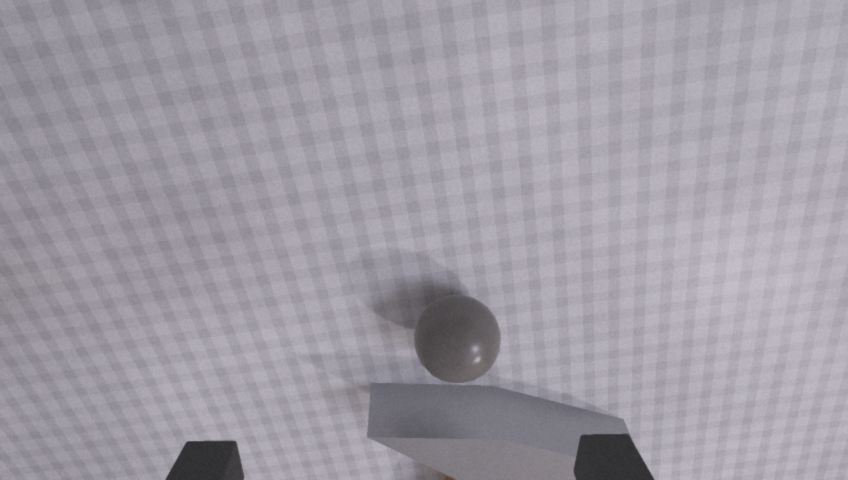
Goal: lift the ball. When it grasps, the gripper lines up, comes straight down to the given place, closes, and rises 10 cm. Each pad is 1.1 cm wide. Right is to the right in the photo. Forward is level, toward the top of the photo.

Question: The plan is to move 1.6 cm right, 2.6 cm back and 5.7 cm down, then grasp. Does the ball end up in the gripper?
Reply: No
